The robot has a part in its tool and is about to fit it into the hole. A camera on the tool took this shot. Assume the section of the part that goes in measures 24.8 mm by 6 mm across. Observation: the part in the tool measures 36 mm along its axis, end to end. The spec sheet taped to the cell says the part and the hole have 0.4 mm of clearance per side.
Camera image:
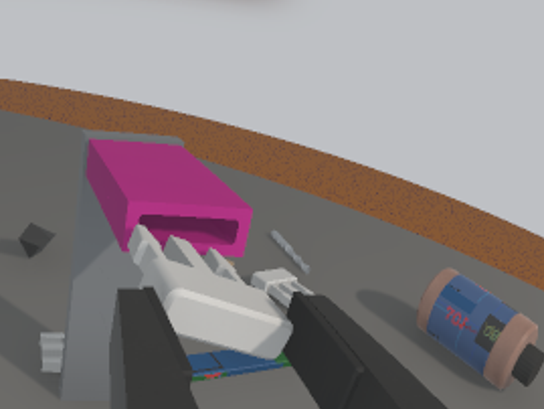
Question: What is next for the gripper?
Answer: Turn the part 15 degrees anticlockwise, as seen from its rear end. Shift the part 3.9 mm to the right and 4.1 mm toward the top of the picture. Then push it straight in.
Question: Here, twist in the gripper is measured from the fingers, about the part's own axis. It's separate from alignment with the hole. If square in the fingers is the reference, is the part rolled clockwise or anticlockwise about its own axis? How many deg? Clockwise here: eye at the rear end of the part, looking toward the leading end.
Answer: 15 degrees clockwise
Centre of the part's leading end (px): [173, 248]
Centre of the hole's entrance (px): [189, 229]
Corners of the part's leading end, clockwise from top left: [136, 223], [217, 250], [207, 271], [126, 246]
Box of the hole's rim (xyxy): [136, 213, 239, 245]
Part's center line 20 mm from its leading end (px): [201, 287]
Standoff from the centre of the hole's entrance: 1.8 mm
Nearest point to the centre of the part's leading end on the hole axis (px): [191, 232]
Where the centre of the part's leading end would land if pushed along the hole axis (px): [171, 245]
